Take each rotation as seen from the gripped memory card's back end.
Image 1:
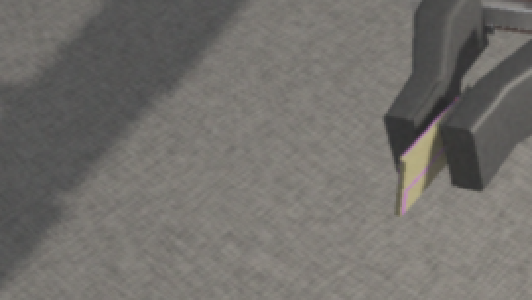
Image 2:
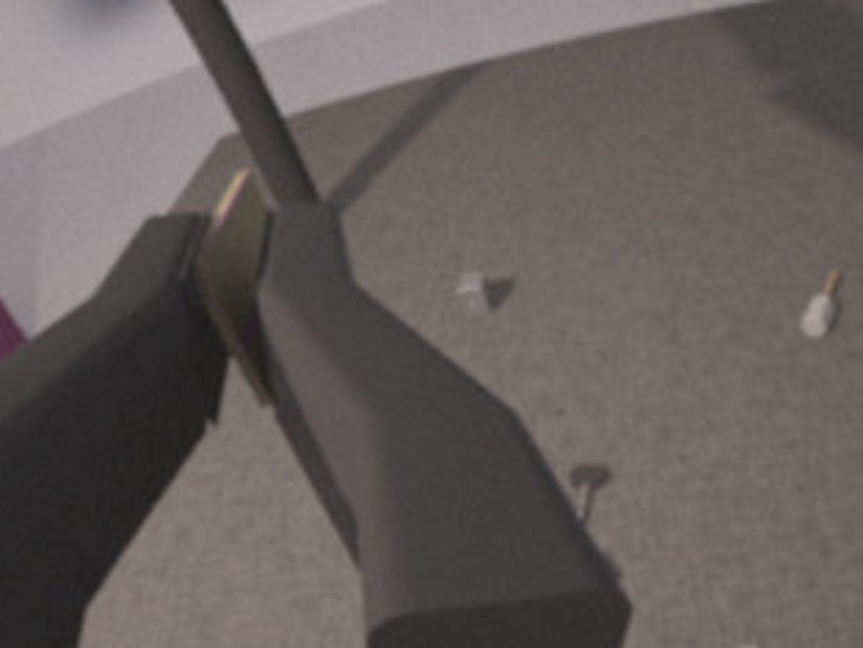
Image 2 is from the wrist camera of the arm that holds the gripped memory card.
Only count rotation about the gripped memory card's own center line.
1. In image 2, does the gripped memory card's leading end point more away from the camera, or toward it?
away
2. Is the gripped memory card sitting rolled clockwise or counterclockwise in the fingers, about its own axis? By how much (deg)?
16.9° counterclockwise
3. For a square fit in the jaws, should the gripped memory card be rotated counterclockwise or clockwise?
clockwise
